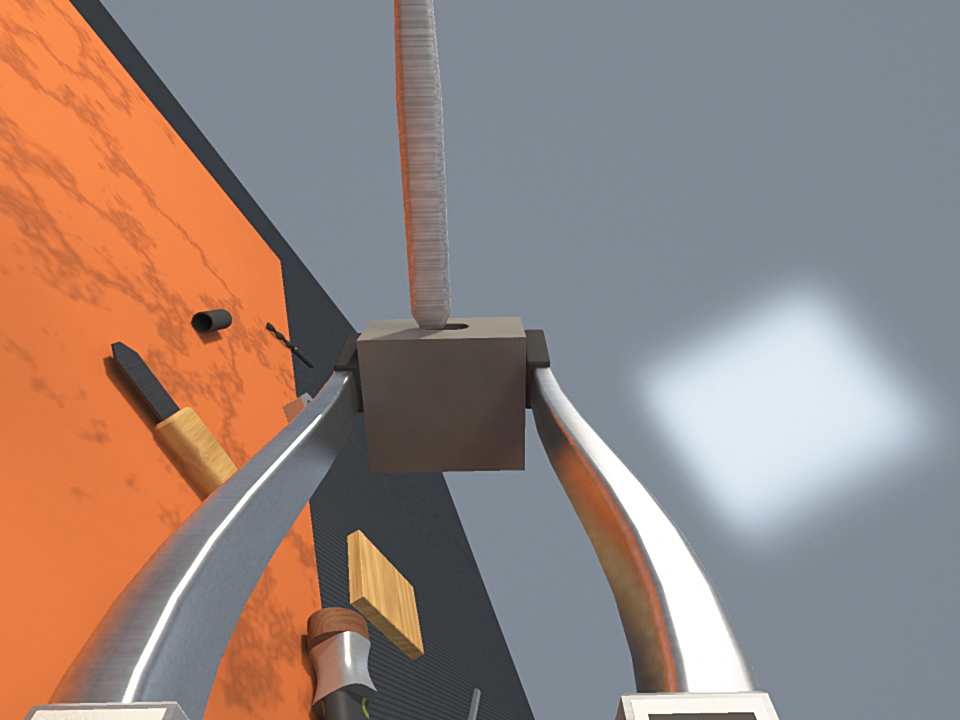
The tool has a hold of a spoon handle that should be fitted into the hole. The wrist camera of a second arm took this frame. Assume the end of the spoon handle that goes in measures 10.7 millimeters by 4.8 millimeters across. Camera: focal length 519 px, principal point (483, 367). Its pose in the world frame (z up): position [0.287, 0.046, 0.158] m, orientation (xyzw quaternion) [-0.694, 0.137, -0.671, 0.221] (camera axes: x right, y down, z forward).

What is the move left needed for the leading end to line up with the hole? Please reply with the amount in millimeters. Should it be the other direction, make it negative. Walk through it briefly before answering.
Leading end at (432, 327), hole at (445, 326)
Gap along the axis ≈ 0.2 mm
Pushed straight in, it lands at (432, 328)
Its miss has a component of 13.7 px left
Scale that way ≈ 3.7 px/mm
Offset = 13.7 / 3.7 = 3.7 mm
Answer: -3.7
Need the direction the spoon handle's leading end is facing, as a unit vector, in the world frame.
[0.44, -0.78, -0.44]
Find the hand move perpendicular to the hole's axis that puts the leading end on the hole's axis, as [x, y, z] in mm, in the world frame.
[1.2, -1.2, 3.4]
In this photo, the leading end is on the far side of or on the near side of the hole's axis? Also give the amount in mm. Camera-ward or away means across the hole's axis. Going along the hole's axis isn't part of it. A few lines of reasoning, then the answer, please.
Leading end at (432, 327), hole at (445, 326)
Gap along the axis ≈ 0.2 mm
Pushed straight in, it lands at (432, 328)
Its miss has a component of 0.8 px to the near side
Scale that way ≈ 0.97 px/mm
Offset = 0.8 / 0.97 = 0.8 mm
Answer: near side, 0.8 mm
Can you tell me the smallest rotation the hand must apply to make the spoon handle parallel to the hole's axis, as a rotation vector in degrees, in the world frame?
[0, 0, 0]
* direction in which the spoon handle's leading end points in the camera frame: [0.02, 0.94, 0.34]
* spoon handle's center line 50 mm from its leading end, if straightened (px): (421, 123)
